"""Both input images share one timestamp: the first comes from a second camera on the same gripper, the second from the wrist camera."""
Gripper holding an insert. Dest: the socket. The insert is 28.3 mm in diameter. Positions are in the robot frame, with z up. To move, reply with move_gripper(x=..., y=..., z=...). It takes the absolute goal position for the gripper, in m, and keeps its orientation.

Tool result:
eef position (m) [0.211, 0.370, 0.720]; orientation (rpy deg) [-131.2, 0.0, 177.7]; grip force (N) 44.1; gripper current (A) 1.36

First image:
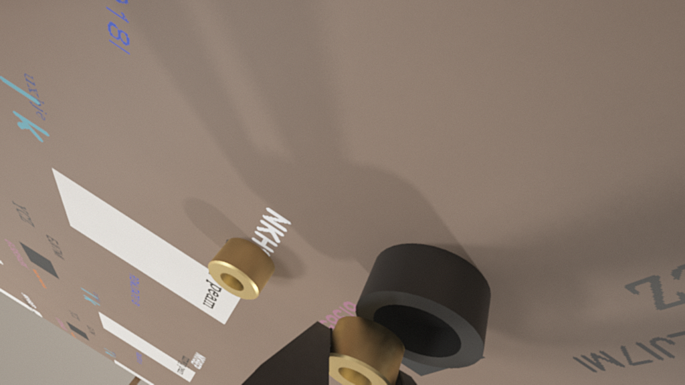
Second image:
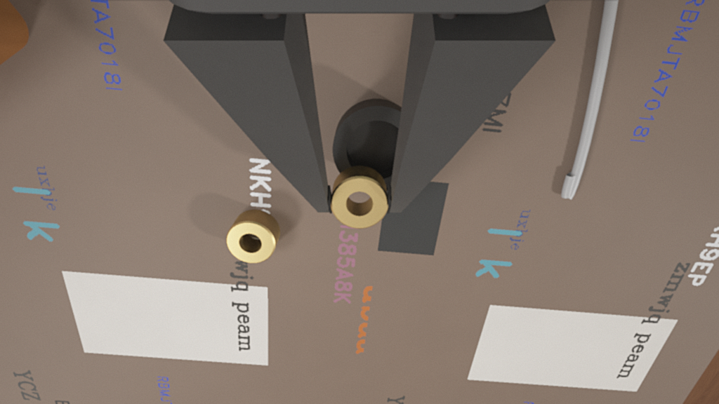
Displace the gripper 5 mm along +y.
move_gripper(x=0.211, y=0.375, z=0.720)
